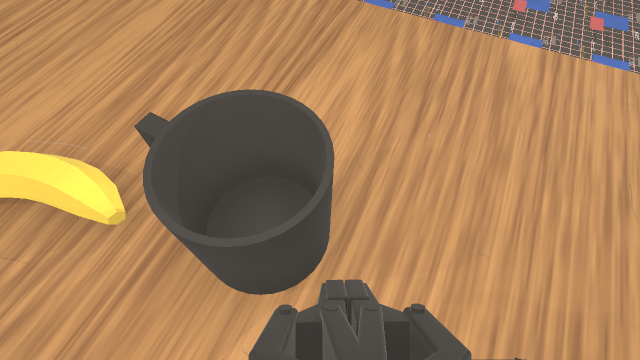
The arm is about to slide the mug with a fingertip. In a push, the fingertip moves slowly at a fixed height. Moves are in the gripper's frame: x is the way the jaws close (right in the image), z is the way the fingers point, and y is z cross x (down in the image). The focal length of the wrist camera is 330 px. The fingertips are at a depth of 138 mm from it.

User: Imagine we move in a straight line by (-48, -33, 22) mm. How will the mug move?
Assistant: It slides, and turns clockwise by about 15° (seen from above).
